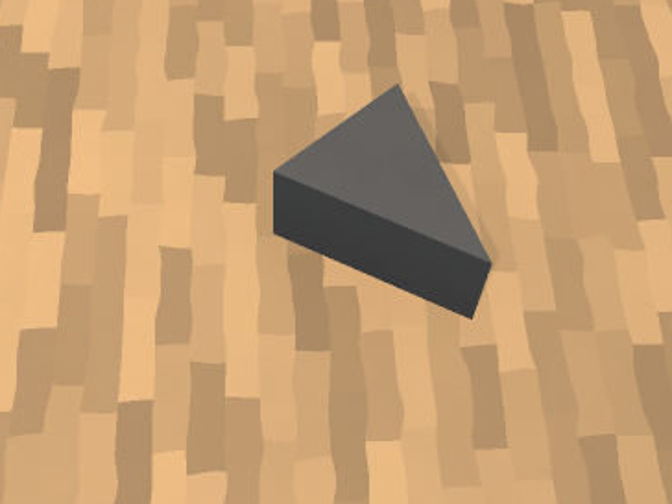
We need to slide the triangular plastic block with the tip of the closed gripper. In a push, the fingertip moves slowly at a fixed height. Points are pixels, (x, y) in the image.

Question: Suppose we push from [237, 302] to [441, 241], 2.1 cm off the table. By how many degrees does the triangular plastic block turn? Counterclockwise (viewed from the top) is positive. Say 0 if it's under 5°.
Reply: 33
